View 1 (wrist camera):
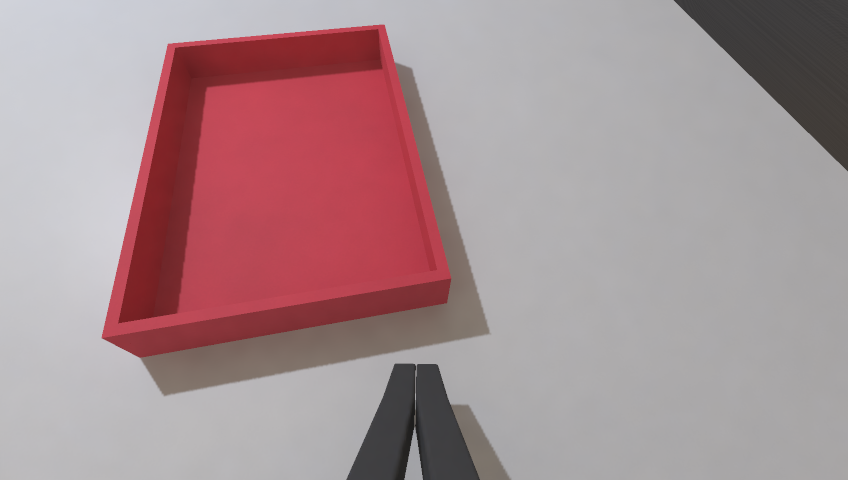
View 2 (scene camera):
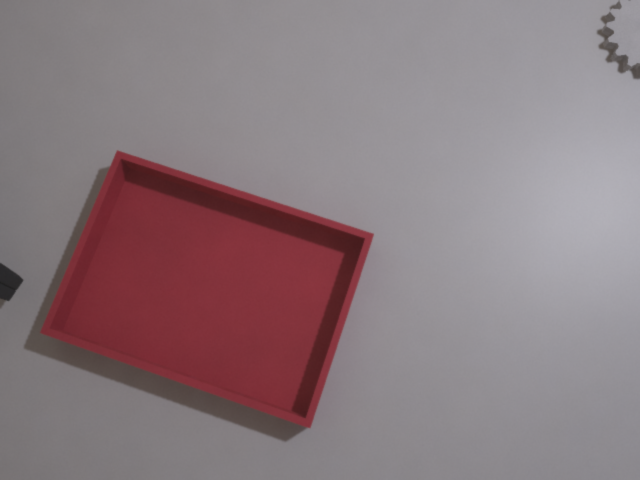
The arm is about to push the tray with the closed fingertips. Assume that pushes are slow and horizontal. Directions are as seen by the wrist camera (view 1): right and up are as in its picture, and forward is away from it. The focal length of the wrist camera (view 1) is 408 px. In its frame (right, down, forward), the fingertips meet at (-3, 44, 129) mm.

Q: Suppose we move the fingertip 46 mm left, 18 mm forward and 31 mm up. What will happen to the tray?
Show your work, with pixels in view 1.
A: The push goes from (415, 379) to (289, 276).
In view 1, it goes mostly left.
The center of mass is at (290, 162). Projected to the push's height, it's at (287, 154).
The push's line passes below the center of mass.
Pushing left, below the center of mass, turns it clockwise.
Answer: It slides, and turns clockwise by about 10° (seen from above).
